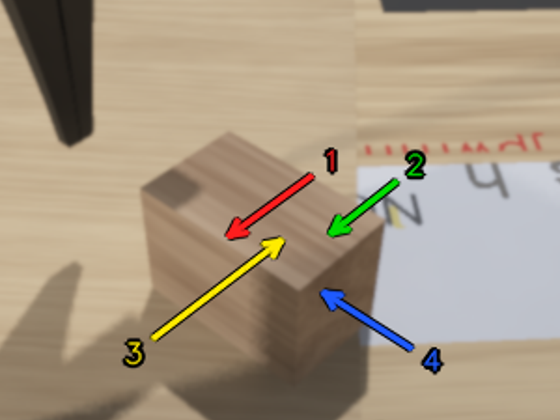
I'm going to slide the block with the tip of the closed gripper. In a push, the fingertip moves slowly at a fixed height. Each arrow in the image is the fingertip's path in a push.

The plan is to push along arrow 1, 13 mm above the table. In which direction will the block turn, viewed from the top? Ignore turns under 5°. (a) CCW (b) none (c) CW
a
